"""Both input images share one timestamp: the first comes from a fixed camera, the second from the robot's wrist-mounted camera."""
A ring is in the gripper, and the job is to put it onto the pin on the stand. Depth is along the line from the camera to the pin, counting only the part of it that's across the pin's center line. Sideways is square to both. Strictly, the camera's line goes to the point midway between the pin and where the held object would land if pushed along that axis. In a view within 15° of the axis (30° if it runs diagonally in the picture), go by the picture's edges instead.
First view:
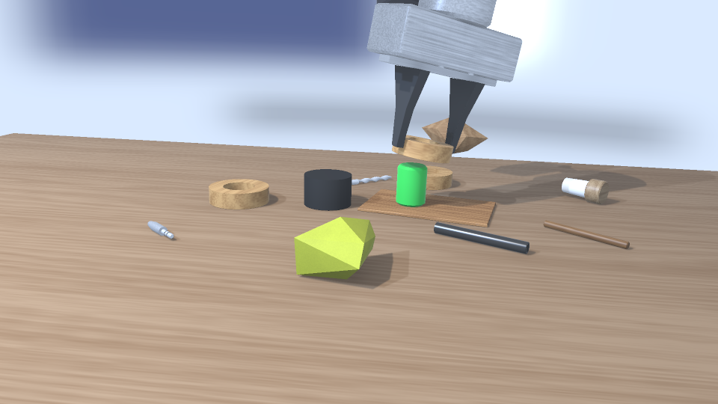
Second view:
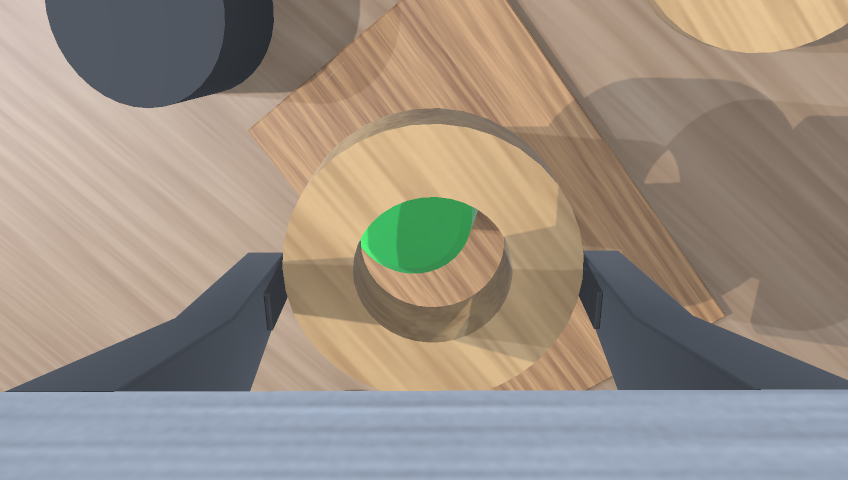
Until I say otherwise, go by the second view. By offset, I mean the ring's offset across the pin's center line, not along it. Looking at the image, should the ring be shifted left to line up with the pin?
Yes
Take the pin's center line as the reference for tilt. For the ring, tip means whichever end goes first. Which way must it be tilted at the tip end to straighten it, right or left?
right
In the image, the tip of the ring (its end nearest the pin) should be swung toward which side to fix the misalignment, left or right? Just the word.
right
